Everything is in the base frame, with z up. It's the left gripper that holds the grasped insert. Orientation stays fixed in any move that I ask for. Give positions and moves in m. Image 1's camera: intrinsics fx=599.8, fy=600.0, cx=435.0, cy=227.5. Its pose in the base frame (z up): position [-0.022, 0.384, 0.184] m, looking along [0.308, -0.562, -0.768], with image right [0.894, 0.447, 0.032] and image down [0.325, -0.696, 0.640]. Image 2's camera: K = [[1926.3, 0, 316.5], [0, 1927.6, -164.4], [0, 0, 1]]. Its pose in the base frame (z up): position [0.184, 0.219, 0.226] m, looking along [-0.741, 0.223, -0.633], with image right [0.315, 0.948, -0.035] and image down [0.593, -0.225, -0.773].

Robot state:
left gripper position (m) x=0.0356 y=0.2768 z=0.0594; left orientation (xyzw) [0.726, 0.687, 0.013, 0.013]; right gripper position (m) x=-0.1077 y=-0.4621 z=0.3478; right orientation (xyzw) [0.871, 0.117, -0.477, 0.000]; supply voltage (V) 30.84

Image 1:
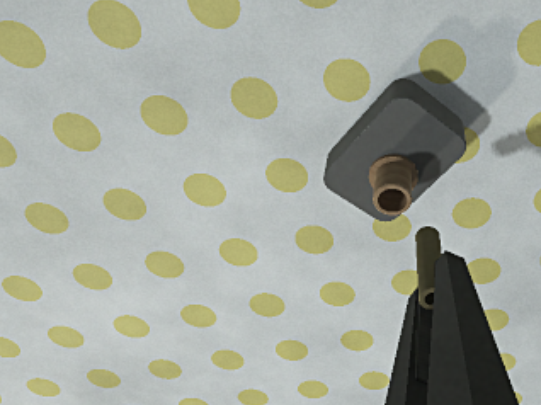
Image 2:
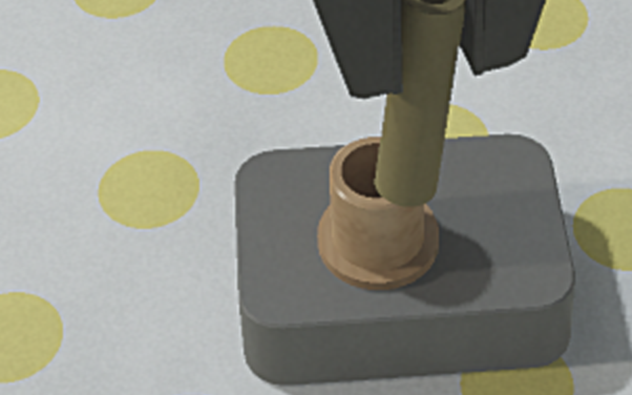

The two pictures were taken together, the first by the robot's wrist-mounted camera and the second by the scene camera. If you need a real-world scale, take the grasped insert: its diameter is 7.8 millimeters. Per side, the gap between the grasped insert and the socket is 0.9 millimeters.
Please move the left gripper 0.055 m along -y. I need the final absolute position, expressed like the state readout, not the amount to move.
x=0.0356 y=0.2218 z=0.0594

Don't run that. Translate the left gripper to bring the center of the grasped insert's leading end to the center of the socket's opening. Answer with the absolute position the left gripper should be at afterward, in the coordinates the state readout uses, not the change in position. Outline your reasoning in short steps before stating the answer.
Now at x=0.0356 y=0.2768 z=0.0594
Move by x=-0.0126 y=0.0005 z=-0.0113
x: 0.0356 - 0.0126 = 0.0230
y: 0.2768 + 0.0005 = 0.2773
z: 0.0594 - 0.0113 = 0.0481
Answer: x=0.0230 y=0.2773 z=0.0481
